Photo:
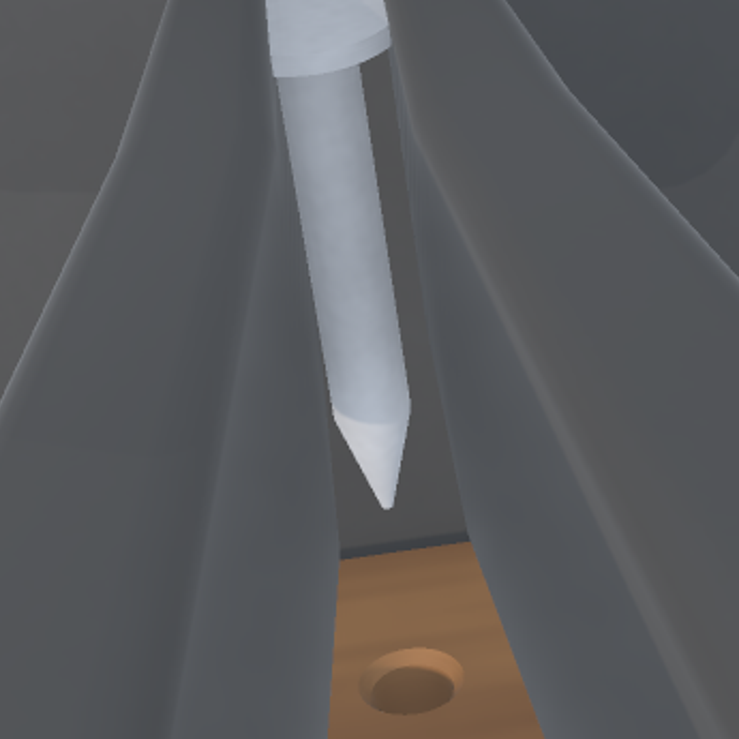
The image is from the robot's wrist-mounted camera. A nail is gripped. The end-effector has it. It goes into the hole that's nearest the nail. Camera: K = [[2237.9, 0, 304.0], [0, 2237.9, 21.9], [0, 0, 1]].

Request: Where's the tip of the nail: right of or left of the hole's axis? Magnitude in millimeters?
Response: right, 0.1 mm
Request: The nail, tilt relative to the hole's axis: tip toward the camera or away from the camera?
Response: away
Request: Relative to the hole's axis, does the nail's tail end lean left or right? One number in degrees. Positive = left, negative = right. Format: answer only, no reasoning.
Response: 1
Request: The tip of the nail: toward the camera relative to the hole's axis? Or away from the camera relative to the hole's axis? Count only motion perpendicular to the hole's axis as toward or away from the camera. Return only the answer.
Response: away
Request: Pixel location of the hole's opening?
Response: (411, 680)
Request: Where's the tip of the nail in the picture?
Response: (387, 505)
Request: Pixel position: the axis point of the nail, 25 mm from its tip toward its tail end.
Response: (315, 56)
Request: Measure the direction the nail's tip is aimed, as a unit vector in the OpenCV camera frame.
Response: [0.15, 0.90, 0.41]
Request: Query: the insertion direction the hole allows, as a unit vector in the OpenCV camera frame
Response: [0.14, 0.93, 0.33]
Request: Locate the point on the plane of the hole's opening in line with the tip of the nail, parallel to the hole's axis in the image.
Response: (412, 673)
